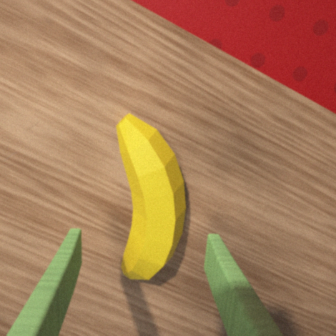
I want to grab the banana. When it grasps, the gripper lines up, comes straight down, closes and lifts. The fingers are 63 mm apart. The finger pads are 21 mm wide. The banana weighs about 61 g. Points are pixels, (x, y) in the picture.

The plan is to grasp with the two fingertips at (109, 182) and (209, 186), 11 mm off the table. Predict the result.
It's held firmly, and lifts cleanly.
